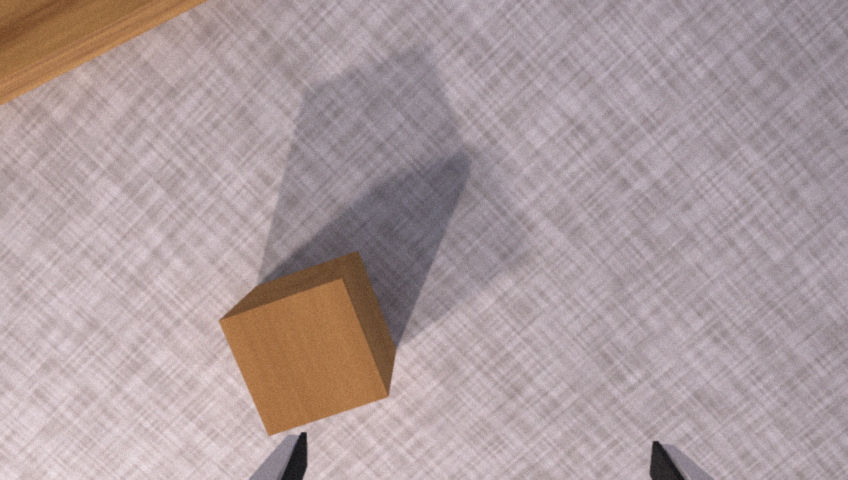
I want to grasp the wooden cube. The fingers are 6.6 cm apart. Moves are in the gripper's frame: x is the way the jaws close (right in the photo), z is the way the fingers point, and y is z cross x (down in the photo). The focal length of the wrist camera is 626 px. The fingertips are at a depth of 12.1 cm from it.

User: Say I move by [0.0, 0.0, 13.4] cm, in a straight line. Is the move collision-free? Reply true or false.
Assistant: false

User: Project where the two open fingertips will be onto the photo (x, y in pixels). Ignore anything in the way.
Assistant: [374, 277] and [538, 281]

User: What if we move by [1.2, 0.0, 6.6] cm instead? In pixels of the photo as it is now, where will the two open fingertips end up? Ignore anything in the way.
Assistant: [392, 335] and [616, 340]
